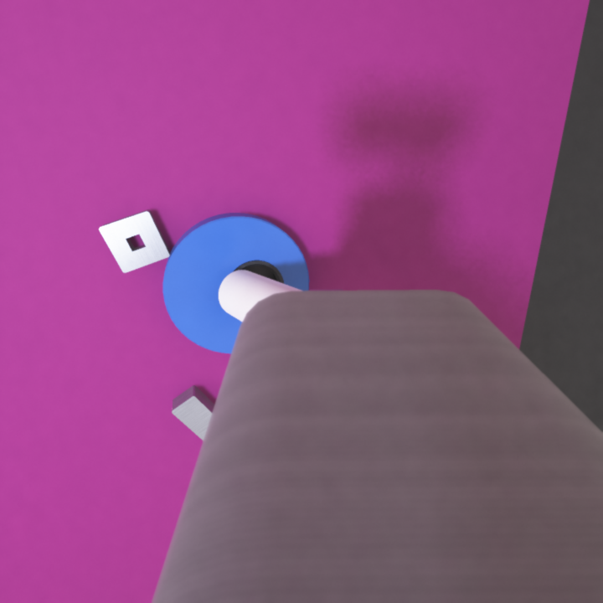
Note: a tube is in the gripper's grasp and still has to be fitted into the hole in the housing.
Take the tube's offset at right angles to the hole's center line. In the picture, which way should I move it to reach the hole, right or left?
right
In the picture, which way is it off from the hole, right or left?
left
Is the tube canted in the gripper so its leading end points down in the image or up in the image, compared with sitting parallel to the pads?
down
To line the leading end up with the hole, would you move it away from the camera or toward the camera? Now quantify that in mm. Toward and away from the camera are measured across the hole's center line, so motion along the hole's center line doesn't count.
4 mm away
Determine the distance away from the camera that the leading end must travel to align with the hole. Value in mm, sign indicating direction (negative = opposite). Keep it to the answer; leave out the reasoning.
+4
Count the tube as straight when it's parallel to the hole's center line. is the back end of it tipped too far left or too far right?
right
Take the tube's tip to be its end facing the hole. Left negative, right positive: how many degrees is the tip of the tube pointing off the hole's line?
-20°
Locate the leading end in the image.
(240, 293)
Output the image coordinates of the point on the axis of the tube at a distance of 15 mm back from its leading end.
(251, 298)
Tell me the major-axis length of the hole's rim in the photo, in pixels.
46
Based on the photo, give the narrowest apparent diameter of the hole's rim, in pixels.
42
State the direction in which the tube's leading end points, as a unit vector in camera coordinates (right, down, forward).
[-0.59, -0.24, 0.77]
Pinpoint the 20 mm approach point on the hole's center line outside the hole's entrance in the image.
(261, 298)
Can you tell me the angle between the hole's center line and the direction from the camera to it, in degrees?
22
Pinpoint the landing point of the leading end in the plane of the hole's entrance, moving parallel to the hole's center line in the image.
(239, 290)
